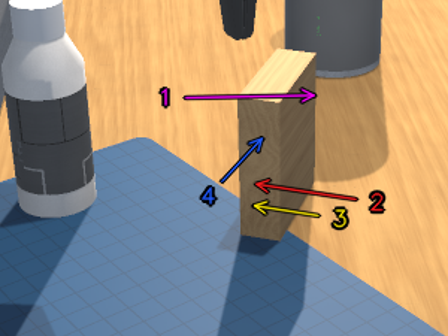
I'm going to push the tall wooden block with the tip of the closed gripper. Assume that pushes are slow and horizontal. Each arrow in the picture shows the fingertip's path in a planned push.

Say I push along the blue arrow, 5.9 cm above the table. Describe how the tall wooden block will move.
It slides along with almost no turn.
